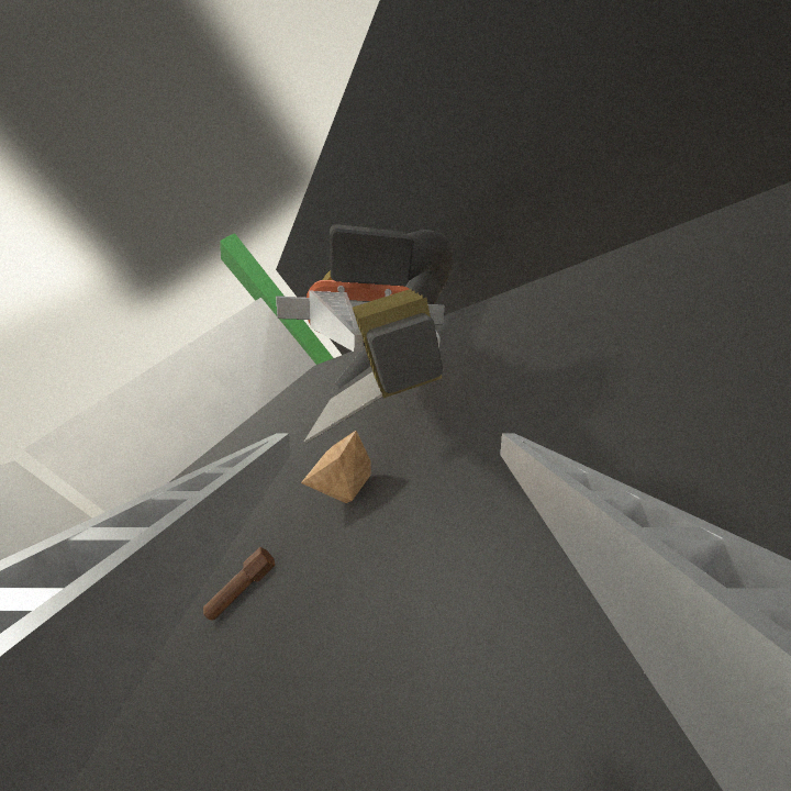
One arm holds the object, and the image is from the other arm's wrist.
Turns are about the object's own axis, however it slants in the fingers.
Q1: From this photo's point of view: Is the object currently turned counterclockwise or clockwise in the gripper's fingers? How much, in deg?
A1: Counterclockwise, 19 degrees
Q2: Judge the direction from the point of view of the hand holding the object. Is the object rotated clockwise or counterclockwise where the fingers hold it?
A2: Clockwise
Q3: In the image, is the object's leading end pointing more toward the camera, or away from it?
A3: Toward
